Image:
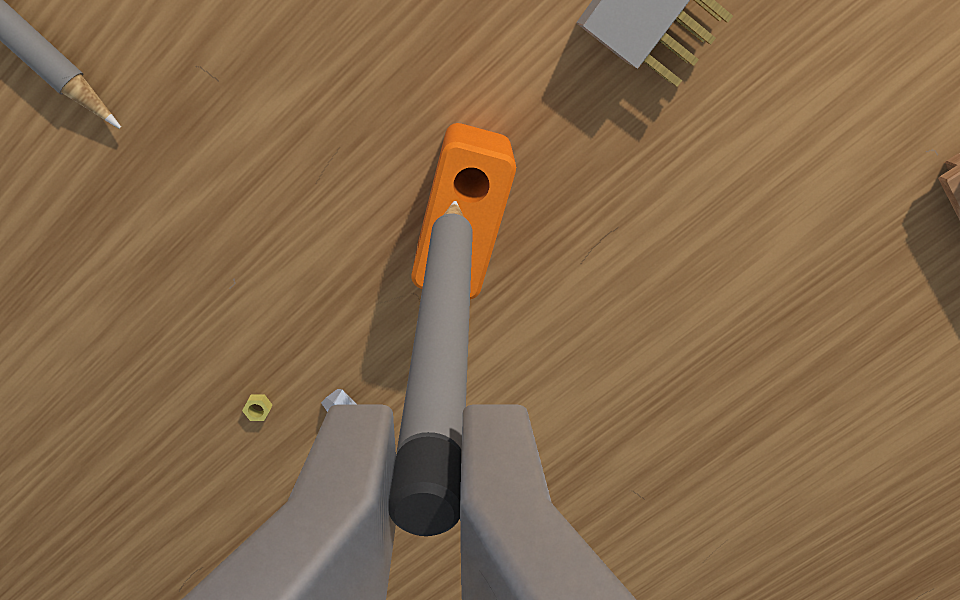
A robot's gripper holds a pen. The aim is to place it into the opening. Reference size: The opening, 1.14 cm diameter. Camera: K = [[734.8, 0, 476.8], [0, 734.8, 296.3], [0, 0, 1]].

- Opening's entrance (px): x=471, y=185
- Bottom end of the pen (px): x=455, y=202
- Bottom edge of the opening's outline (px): x=471, y=202
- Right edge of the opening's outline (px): x=489, y=185
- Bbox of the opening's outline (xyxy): [453, 167, 489, 202]
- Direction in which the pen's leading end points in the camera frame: [0.01, -0.49, 0.87]
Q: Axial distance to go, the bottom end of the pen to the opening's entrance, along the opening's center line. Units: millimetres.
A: Unclear from nearly end-on: about 15 to 39 mm. A side view would help.
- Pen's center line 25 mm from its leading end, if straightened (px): x=453, y=231
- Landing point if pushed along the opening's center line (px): x=456, y=174
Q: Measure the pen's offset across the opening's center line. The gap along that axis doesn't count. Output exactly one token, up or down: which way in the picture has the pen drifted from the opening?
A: up
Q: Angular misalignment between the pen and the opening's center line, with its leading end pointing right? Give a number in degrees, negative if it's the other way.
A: 1
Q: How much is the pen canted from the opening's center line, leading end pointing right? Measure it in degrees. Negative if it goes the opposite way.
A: 1
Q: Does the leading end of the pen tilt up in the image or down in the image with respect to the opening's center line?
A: Up
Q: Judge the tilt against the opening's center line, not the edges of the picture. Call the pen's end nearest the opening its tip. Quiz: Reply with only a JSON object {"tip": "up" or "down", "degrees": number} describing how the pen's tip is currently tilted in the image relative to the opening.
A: {"tip": "up", "degrees": 6}
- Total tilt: 6°
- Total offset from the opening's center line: 5.6 mm
